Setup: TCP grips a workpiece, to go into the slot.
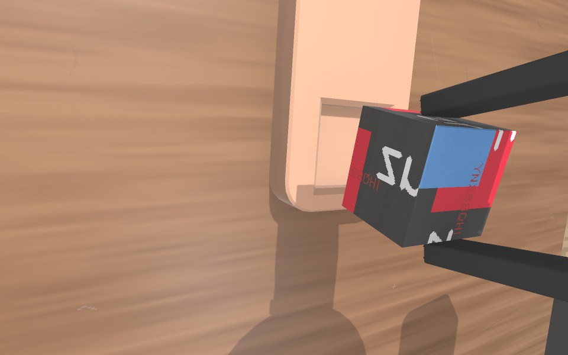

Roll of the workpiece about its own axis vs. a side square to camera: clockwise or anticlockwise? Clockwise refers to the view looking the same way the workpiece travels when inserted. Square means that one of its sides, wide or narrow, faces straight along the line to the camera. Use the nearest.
Anticlockwise
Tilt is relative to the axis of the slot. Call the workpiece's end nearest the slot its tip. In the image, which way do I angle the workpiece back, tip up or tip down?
Tip down
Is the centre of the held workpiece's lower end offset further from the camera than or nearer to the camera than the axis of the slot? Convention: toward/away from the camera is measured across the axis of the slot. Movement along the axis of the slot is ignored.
Nearer
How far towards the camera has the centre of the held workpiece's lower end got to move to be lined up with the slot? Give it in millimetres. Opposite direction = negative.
-12
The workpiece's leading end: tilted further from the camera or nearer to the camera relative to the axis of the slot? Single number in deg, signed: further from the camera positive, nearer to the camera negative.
-1
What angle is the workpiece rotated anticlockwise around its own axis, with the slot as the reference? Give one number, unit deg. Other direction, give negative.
0
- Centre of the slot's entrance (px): (355, 148)
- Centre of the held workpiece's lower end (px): (390, 157)
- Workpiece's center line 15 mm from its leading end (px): (433, 176)
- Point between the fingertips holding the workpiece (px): (438, 178)
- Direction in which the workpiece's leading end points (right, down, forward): [-0.44, -0.34, 0.83]
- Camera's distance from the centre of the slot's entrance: 13.2 cm
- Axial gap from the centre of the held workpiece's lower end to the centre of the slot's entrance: 30 mm
